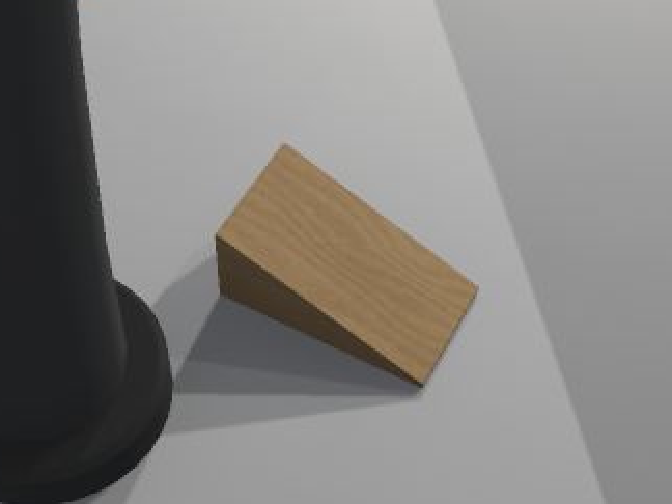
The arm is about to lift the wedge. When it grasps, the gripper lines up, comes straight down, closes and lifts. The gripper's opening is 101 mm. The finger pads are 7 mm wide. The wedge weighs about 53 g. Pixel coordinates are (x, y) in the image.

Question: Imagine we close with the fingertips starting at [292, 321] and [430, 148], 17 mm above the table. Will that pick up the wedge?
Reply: Yes.
